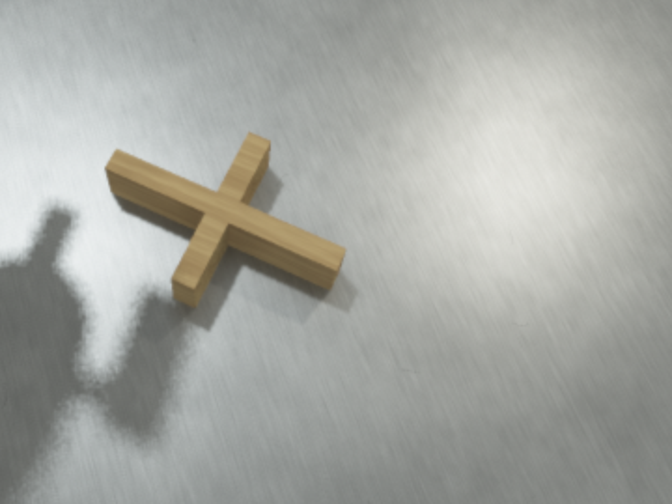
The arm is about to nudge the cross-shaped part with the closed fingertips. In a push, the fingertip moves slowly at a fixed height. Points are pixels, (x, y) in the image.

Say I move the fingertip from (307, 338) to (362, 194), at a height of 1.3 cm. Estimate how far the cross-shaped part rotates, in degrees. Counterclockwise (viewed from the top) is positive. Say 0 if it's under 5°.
43

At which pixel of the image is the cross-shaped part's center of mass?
(222, 218)
